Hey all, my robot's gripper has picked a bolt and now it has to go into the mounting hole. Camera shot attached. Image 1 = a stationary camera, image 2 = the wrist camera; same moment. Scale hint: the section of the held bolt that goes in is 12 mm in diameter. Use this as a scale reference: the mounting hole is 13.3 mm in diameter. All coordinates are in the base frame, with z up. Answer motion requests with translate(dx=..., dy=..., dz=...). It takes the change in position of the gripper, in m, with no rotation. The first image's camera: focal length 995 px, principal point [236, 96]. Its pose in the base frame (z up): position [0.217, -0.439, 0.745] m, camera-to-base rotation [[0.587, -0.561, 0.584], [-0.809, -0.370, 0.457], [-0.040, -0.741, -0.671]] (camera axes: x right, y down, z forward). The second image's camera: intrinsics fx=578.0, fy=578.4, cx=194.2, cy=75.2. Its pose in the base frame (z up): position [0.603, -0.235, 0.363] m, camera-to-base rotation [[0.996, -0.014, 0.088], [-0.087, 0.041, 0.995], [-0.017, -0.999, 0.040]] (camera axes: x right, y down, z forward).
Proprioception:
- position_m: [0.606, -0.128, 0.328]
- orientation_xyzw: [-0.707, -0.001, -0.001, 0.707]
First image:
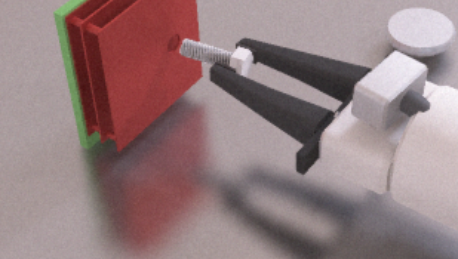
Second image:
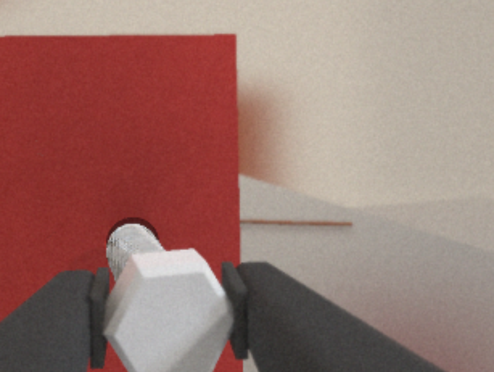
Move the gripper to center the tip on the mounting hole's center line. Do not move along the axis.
translate(dx=0.000, dy=0.000, dz=-0.001)
